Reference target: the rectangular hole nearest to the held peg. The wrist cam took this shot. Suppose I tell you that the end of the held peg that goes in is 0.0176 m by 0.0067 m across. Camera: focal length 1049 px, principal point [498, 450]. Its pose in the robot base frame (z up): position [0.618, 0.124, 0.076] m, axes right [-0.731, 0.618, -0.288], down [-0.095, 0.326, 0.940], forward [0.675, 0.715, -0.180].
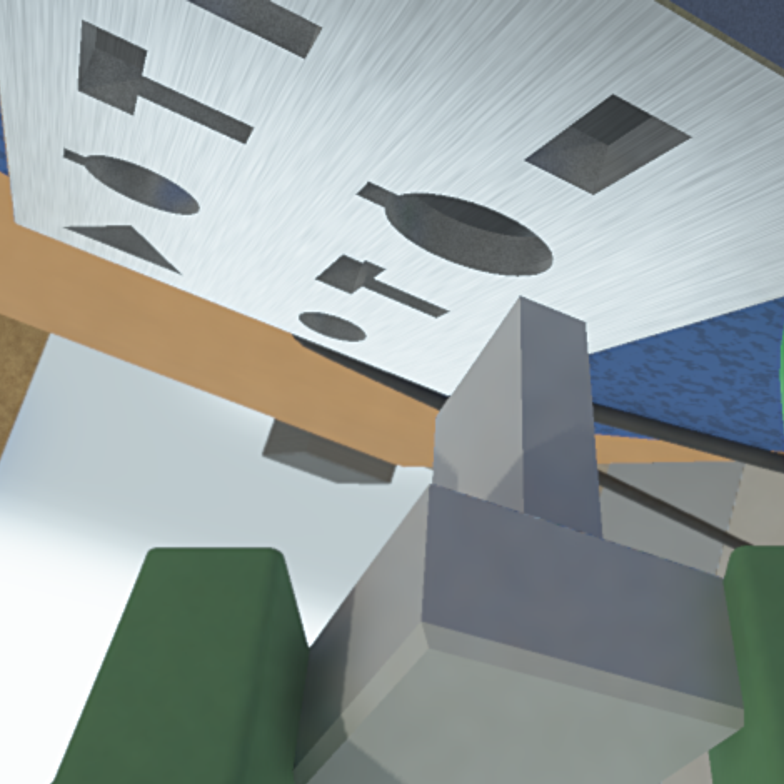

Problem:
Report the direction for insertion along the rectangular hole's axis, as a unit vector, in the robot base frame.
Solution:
[0.00, 0.00, -1.00]
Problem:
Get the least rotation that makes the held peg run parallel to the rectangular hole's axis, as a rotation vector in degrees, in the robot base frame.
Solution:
[-14, 31, 0]
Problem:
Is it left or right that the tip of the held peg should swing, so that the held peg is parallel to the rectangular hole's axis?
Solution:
Right
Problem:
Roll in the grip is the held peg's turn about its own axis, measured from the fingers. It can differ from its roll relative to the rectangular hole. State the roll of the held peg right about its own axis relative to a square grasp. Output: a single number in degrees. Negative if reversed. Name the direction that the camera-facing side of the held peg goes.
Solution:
+28
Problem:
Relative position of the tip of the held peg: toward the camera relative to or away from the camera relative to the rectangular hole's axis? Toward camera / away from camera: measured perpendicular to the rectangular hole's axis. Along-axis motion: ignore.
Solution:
Toward
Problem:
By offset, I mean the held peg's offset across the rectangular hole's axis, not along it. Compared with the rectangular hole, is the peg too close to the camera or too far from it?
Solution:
Too close
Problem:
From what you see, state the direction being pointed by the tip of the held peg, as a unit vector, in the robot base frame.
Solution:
[0.52, 0.23, -0.83]
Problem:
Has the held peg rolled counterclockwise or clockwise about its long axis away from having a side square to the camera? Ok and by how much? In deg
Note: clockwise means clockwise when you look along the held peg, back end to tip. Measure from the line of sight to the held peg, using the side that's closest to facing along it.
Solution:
Clockwise, 28°
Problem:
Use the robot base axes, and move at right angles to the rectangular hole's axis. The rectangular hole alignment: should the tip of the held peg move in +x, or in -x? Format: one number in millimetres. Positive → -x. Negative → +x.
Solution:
-1.1
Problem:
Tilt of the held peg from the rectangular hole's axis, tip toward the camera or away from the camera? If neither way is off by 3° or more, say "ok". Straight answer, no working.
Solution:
Away
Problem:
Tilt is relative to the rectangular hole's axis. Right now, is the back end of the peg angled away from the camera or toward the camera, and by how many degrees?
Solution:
Toward the camera, 32 degrees
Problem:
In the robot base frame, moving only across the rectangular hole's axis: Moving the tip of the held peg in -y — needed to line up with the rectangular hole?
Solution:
No
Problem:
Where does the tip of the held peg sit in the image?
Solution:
[507, 368]
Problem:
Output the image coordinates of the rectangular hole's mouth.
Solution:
[602, 149]
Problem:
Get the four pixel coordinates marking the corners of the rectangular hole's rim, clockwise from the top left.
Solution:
[523, 160], [612, 93], [692, 137], [593, 195]
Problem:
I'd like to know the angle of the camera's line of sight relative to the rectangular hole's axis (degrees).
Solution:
63°
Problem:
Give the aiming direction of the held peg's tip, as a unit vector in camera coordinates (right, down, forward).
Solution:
[0.00, -0.75, 0.66]
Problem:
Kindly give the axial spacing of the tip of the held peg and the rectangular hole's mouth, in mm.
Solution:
26.4 mm
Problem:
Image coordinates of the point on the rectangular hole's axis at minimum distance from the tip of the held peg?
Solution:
[529, 387]
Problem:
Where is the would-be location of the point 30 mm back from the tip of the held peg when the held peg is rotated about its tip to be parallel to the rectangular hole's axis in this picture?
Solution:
[411, 679]
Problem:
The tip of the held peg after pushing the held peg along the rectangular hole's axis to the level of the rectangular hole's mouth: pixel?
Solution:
[583, 121]
